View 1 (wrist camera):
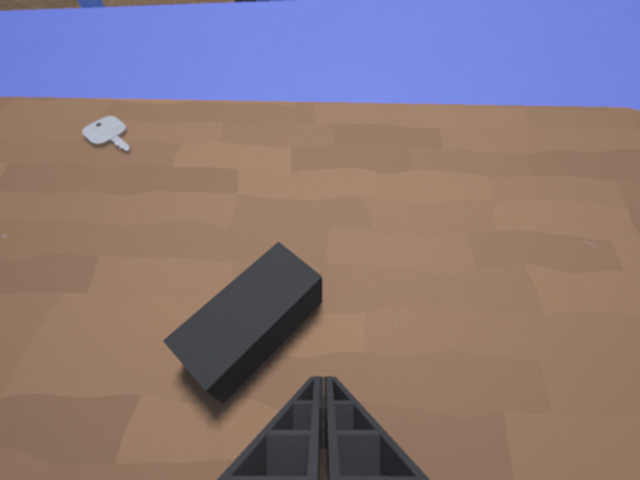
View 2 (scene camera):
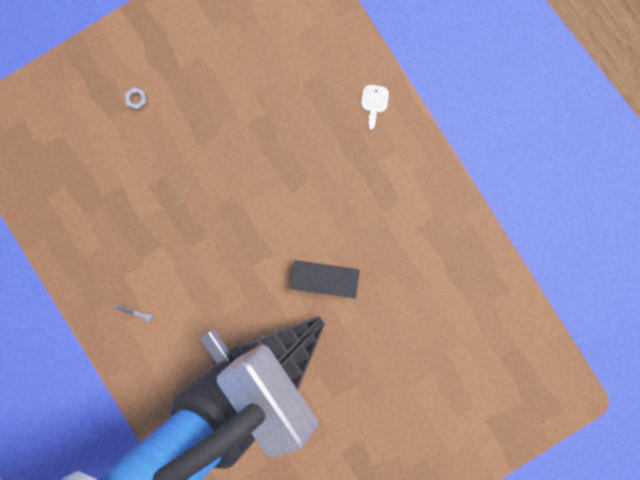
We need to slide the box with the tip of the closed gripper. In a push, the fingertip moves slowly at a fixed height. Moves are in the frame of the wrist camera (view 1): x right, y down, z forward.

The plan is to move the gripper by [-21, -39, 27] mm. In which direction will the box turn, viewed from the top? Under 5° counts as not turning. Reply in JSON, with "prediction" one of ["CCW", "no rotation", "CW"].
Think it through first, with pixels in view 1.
The push goes from [323, 393] to [280, 289].
In view 1, it goes mostly up.
The center of mass is at [252, 319].
The push's line passes right of the center of mass.
Pushing up, right of the center of mass, turns it counterclockwise.
Answer: {"prediction": "CCW"}
